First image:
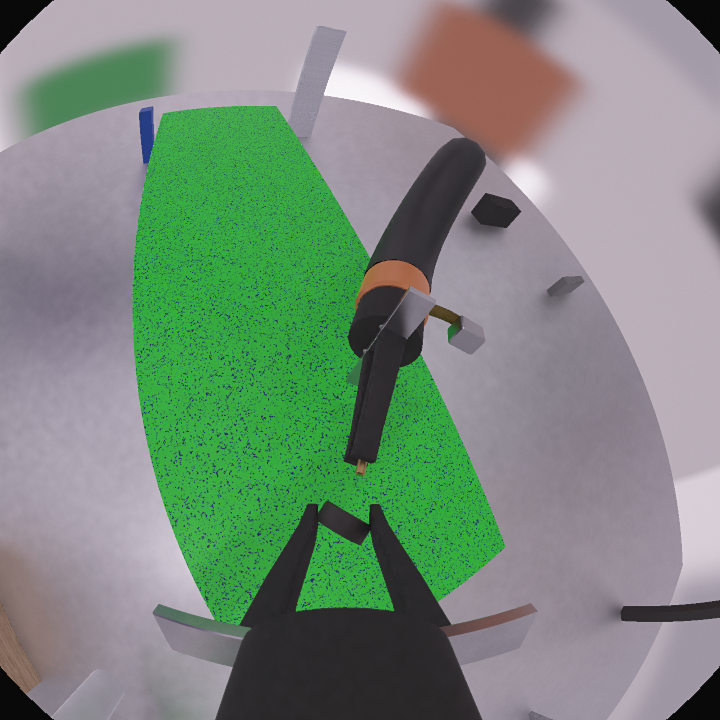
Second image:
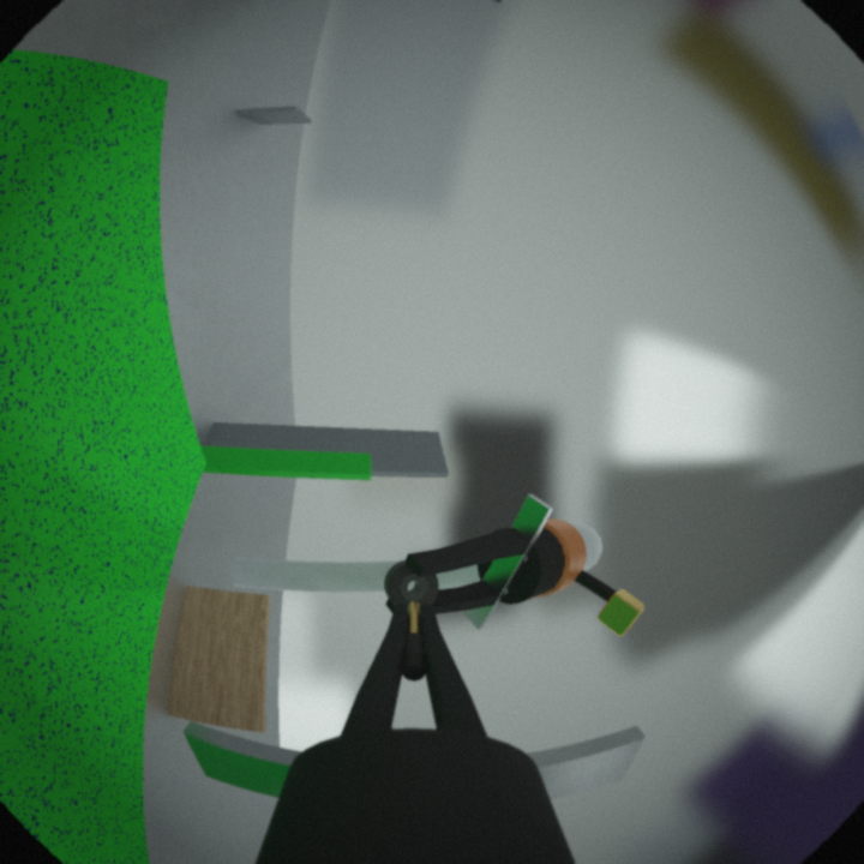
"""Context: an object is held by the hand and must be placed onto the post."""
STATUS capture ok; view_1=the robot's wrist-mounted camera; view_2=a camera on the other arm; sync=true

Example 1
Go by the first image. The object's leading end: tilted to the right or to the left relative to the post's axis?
Right

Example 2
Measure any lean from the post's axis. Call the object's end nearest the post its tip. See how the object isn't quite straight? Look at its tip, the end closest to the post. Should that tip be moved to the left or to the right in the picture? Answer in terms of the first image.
Left

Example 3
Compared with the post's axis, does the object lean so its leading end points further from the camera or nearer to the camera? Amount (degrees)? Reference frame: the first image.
Nearer, 11°

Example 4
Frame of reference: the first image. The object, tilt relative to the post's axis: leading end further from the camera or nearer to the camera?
Nearer

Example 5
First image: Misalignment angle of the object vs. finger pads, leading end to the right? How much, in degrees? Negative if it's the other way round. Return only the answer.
32
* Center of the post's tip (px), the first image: x=359, y=475
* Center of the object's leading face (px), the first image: x=349, y=513
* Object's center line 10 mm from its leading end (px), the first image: x=340, y=527
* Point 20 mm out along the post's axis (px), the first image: x=352, y=504
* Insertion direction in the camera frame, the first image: [0.20, -0.73, 0.66]
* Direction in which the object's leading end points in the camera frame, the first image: [0.51, -0.74, 0.44]
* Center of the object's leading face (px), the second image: x=414, y=587
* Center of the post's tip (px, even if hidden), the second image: x=414, y=605
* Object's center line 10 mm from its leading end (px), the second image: x=409, y=584
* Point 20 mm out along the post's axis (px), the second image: x=414, y=590
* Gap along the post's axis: 25.9 mm
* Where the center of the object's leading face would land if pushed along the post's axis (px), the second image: x=414, y=607
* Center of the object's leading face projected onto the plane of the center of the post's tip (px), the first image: x=358, y=474
